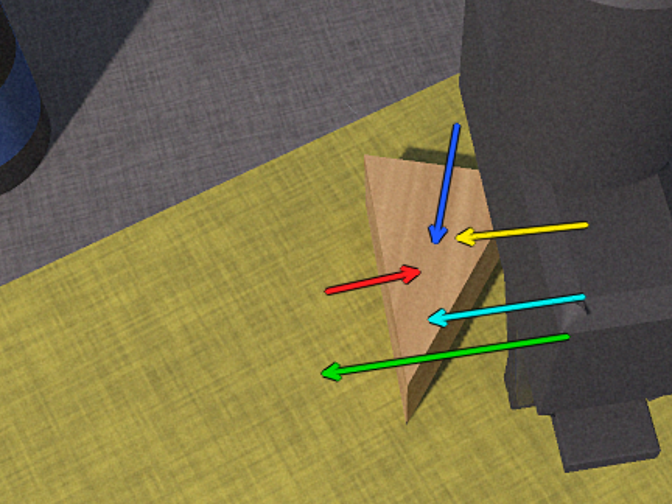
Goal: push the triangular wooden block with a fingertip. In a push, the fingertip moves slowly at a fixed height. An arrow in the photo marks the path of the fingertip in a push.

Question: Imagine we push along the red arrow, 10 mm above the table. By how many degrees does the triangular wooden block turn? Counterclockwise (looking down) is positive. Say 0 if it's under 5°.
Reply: 0
